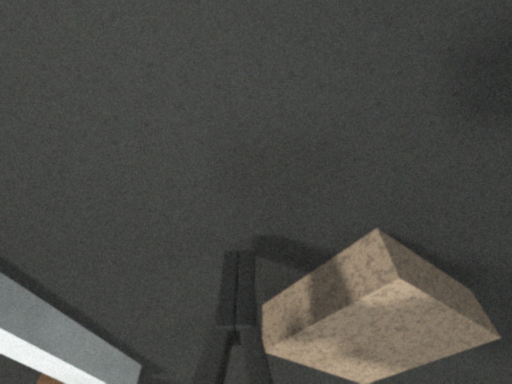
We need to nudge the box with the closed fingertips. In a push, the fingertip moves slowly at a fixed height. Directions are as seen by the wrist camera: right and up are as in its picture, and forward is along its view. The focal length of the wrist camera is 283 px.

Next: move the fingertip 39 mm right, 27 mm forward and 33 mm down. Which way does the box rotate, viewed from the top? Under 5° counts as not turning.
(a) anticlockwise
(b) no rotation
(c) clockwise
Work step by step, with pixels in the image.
The push goes from (240, 260) to (318, 312).
In the image, it goes mostly right.
The center of mass is at (369, 319).
The push's line passes below the center of mass.
Pushing right, below the center of mass, turns it counterclockwise.
Answer: a

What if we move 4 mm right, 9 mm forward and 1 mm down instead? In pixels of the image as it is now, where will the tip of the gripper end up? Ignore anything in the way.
(251, 258)

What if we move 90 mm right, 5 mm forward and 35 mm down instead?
(446, 338)

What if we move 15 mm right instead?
(276, 260)
